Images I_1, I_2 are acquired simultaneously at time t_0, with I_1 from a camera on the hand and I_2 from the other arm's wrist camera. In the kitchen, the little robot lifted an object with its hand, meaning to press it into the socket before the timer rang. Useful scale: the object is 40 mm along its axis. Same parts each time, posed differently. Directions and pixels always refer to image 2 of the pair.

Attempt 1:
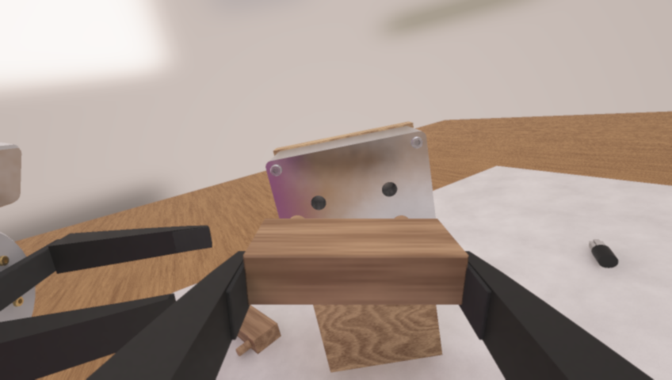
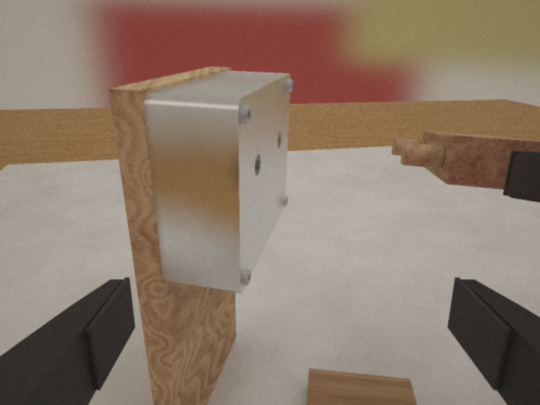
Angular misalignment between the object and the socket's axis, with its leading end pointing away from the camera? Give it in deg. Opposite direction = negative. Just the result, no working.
0
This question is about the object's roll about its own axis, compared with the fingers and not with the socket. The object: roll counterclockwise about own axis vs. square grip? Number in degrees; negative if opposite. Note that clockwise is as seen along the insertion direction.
0
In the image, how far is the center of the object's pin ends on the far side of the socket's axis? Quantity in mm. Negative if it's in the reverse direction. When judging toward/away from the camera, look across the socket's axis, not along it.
-5
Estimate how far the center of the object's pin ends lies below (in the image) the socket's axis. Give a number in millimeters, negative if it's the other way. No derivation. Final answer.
-5
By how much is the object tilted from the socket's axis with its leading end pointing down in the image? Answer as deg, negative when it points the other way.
0

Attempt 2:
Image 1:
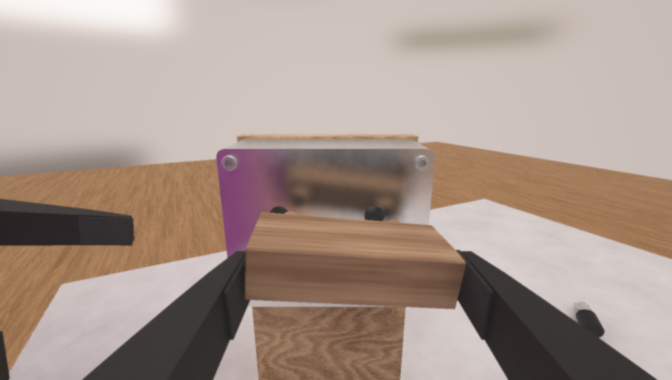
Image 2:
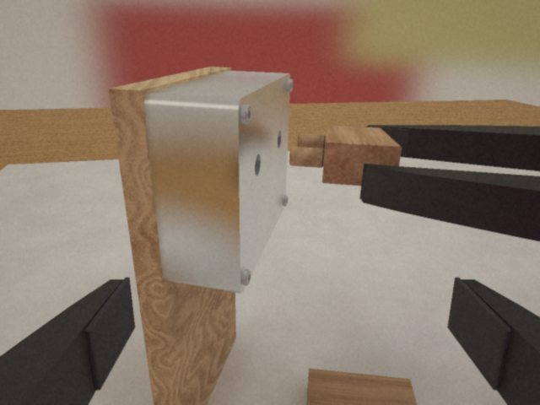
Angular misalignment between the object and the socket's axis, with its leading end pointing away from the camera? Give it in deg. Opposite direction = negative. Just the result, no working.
-4
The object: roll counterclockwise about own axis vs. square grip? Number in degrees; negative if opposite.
-6
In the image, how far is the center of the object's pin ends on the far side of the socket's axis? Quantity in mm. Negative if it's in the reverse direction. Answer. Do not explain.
+6
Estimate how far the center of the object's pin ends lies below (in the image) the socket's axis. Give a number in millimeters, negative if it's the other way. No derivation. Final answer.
-2
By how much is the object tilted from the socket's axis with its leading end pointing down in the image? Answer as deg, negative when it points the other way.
+1

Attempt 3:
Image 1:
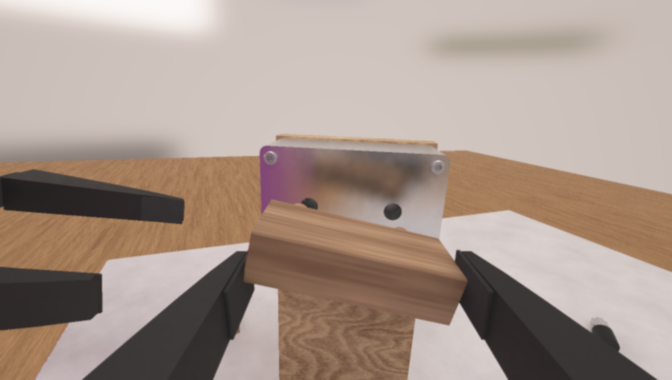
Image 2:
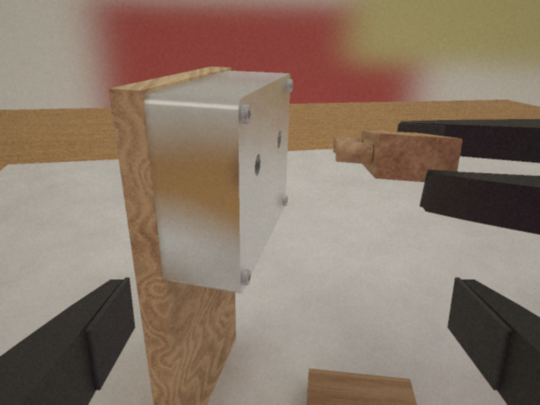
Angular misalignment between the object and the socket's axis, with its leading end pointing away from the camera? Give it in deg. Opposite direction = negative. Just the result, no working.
-5
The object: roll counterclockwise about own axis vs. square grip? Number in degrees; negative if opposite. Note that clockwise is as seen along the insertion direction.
-14
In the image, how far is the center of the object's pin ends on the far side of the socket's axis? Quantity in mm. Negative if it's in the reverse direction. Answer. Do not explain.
0
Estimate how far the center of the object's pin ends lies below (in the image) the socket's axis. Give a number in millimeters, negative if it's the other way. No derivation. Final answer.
-4
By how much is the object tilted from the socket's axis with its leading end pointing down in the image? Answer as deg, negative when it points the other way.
+1

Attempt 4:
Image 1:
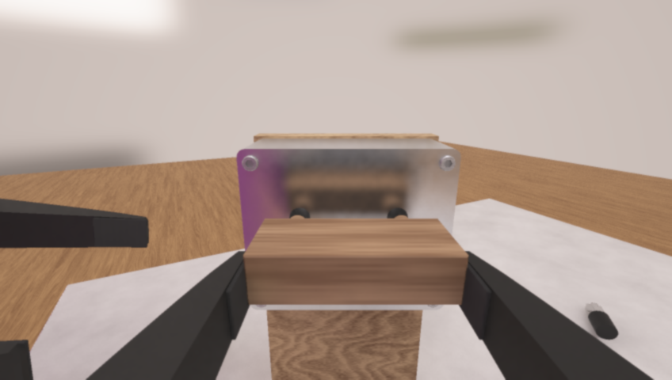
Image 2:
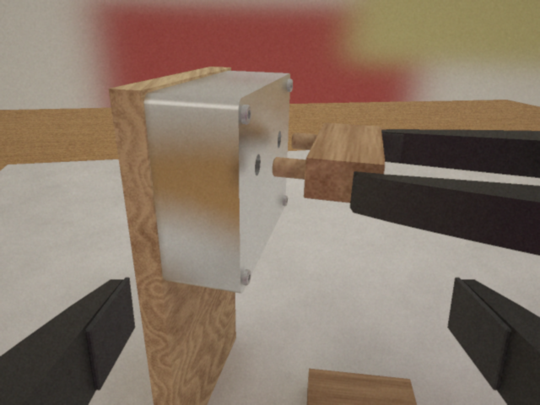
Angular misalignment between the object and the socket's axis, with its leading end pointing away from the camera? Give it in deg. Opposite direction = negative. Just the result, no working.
0
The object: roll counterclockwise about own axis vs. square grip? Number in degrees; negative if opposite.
0
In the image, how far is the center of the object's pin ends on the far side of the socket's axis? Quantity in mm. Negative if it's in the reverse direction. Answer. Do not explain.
0
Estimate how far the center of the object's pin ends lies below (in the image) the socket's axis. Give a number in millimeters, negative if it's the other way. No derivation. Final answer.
0
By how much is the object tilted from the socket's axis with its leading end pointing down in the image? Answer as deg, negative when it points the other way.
0

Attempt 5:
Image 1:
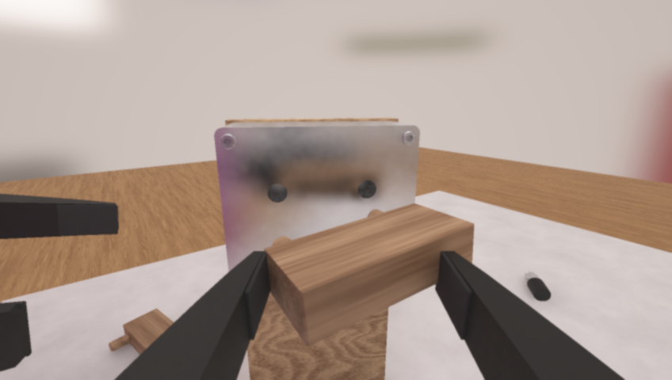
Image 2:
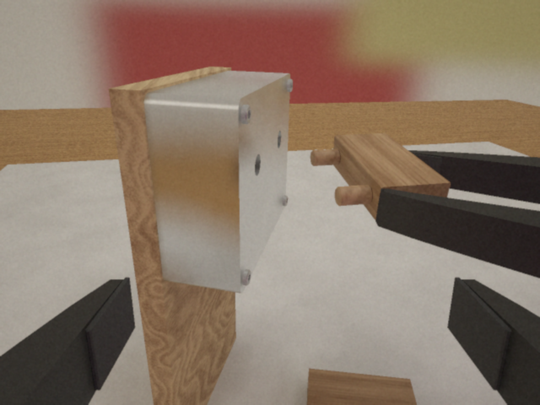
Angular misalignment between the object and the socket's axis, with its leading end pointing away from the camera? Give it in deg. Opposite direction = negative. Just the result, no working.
-20
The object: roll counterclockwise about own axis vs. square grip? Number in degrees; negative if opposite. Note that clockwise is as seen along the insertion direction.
+5
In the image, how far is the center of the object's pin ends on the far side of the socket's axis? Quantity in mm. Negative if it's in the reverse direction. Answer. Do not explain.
+3
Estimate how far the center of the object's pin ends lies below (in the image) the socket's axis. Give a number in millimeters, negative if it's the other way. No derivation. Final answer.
+8
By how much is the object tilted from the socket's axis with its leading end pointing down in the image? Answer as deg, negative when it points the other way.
+8
